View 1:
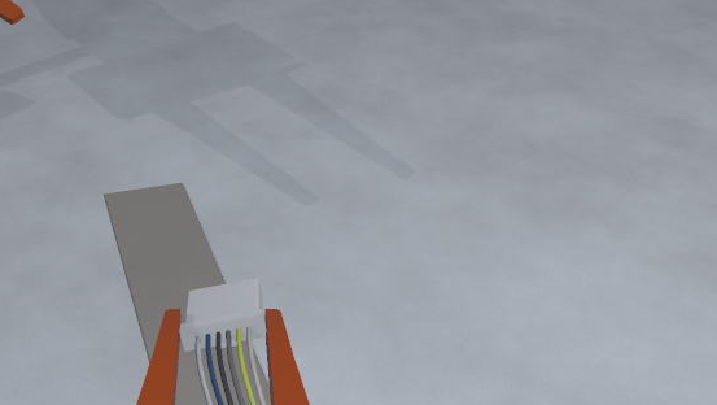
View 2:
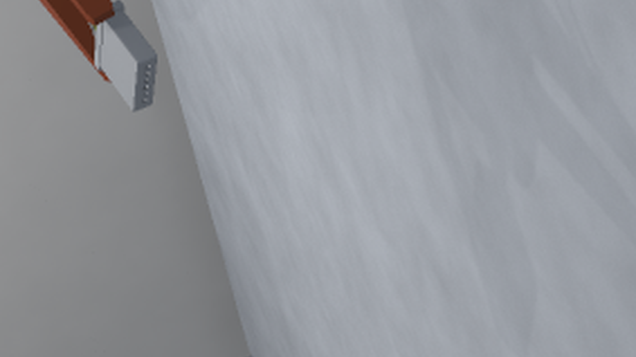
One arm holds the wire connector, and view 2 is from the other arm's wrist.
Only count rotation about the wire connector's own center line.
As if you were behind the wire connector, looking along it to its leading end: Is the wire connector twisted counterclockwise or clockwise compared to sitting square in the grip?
Counterclockwise

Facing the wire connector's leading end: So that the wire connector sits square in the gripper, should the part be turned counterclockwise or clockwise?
Counterclockwise
